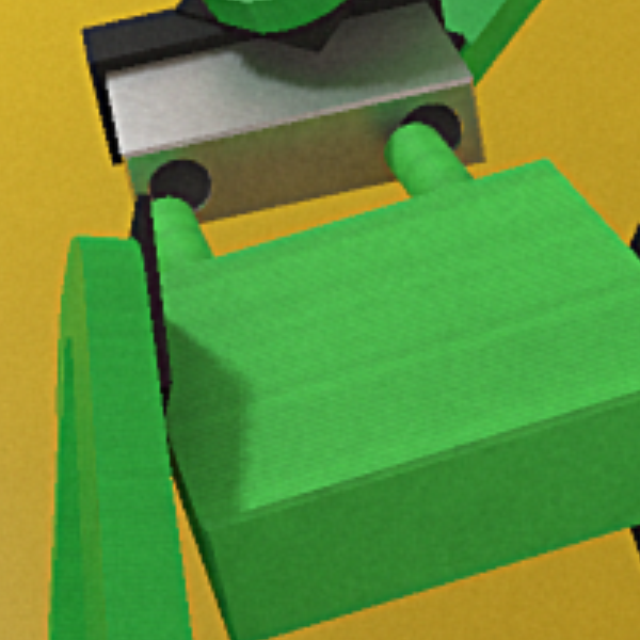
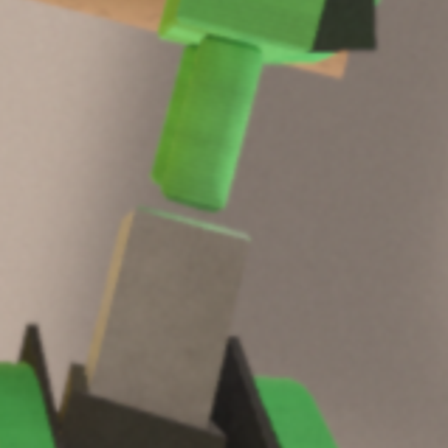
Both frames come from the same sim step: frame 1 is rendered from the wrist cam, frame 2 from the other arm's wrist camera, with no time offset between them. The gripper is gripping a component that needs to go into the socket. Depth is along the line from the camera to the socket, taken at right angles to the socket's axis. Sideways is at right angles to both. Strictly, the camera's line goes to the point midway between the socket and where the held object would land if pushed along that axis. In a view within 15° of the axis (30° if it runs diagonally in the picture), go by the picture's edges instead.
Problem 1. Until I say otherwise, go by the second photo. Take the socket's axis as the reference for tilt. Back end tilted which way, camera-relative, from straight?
Toward the camera.
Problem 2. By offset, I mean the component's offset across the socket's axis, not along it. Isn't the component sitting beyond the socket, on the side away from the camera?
Yes
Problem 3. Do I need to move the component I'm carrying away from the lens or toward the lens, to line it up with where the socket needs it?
I need to move it toward the lens.
